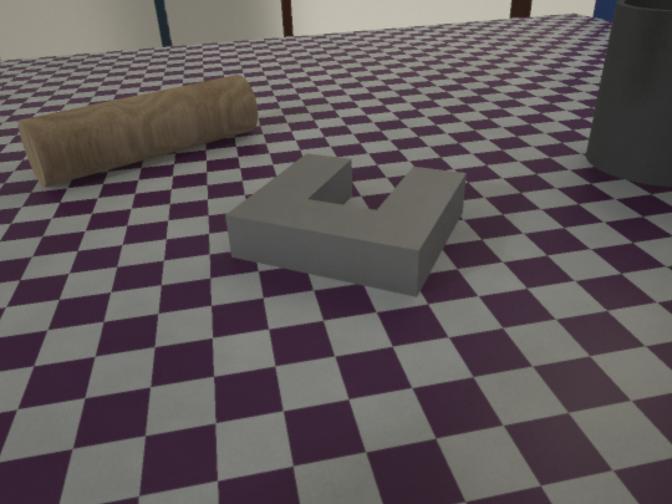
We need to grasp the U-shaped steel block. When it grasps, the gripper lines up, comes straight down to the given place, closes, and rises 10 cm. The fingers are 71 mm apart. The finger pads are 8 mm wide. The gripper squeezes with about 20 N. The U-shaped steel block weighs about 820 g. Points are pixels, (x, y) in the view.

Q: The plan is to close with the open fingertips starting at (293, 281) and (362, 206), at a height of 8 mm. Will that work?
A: Yes
